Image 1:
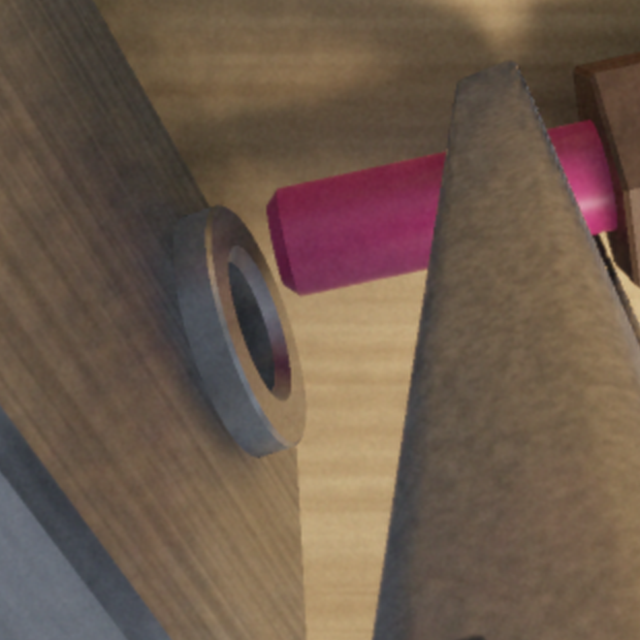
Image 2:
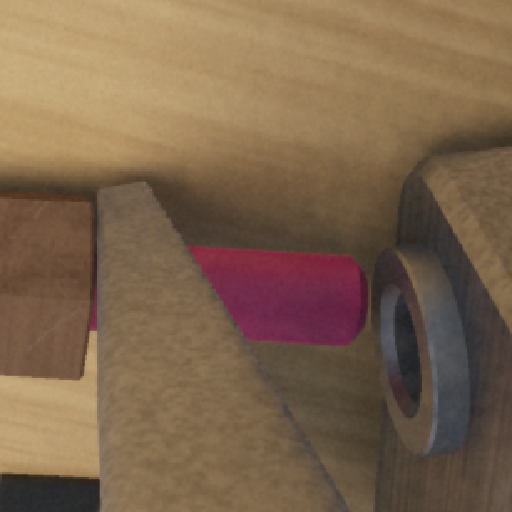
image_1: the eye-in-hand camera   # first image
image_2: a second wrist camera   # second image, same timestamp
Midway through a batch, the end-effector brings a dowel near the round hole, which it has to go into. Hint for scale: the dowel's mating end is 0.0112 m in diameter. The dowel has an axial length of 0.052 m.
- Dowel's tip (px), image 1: (275, 245)
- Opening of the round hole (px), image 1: (260, 322)
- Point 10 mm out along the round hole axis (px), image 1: (357, 291)
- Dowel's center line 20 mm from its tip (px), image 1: (470, 203)
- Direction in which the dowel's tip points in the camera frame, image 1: [-0.97, 0.22, 0.08]
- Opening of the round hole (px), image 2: (399, 351)
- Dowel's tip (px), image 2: (357, 301)
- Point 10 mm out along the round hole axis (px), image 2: (311, 360)
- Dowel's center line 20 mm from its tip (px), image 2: (193, 291)
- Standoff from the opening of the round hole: 2.1 mm
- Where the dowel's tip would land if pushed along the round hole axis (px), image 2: (375, 299)
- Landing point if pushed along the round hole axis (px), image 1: (256, 251)
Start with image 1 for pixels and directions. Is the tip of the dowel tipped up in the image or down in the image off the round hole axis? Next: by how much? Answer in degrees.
6.3° up
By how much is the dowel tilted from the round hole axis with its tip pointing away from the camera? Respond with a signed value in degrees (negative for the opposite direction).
-8.6
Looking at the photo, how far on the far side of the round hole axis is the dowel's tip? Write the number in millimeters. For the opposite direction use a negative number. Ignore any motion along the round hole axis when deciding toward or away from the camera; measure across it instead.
7.4
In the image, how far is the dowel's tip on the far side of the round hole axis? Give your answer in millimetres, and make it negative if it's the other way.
7.4
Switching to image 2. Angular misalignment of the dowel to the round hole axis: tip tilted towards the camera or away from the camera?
Away
